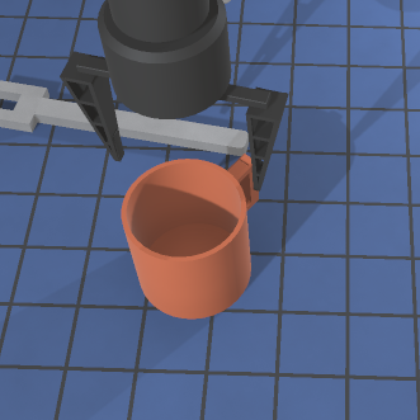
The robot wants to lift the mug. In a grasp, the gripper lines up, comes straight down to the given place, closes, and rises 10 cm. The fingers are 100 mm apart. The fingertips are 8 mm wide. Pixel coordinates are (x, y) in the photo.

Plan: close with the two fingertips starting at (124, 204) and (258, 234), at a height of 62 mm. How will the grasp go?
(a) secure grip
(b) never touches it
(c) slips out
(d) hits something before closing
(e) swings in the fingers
a
